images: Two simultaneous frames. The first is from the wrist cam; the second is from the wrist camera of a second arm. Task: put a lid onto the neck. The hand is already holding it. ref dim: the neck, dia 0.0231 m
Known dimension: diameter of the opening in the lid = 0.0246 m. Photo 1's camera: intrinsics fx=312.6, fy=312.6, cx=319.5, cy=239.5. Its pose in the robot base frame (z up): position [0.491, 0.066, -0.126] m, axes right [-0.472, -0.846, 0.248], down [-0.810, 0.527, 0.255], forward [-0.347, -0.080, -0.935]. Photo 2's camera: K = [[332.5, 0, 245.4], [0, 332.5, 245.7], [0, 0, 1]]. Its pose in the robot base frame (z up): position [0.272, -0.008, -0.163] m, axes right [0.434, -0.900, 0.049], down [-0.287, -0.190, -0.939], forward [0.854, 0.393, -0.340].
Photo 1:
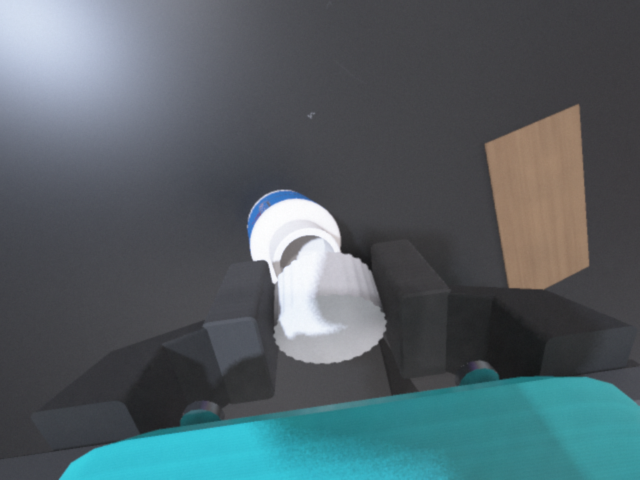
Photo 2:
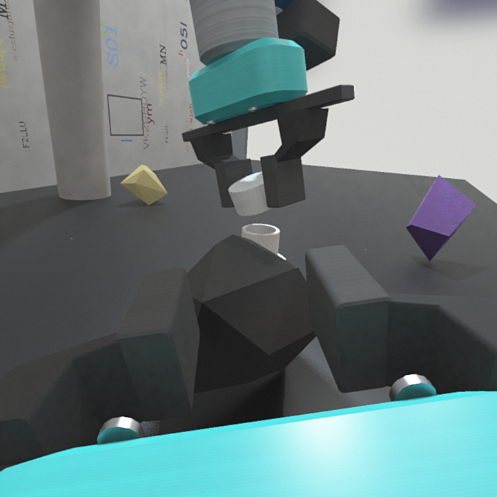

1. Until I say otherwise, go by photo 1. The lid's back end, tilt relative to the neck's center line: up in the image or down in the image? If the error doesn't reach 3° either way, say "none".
down

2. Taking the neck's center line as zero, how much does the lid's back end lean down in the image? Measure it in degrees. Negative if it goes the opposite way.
+23

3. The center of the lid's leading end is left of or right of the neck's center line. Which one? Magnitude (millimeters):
1.2 mm right

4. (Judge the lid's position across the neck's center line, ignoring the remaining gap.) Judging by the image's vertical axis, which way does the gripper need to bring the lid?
Up

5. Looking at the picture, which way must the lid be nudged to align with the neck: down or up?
Up

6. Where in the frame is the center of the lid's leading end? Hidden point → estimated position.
[324, 289]

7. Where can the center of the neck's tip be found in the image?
[308, 262]

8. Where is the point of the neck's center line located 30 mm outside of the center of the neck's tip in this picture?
[335, 303]

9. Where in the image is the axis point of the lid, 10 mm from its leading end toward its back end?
[328, 317]

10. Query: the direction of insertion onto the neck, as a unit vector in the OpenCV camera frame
[-0.25, -0.26, 0.93]

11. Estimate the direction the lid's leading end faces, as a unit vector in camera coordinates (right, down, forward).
[-0.09, -0.62, 0.78]

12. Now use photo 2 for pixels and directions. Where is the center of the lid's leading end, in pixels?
[260, 204]

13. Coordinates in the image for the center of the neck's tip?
[260, 229]

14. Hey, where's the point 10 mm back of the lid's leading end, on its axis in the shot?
[254, 188]

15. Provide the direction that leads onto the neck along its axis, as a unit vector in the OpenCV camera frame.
[-0.05, 0.94, 0.34]

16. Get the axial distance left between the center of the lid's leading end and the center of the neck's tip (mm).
15.8

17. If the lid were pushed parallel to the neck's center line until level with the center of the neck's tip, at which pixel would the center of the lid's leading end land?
[258, 230]

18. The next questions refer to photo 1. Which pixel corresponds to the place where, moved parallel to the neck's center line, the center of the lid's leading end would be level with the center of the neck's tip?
[312, 270]

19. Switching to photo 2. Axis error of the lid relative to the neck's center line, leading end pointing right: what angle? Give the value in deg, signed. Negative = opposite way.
+23

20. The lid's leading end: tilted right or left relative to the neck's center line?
right
